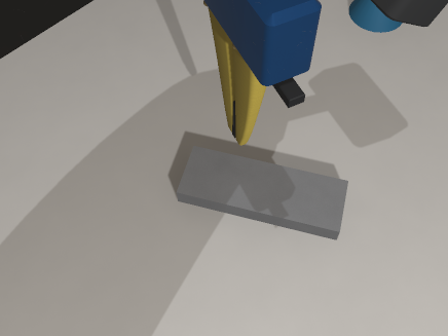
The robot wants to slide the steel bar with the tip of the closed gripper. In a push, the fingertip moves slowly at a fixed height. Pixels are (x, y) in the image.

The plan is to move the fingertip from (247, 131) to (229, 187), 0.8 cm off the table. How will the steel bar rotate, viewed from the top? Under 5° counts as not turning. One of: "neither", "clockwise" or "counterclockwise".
counterclockwise
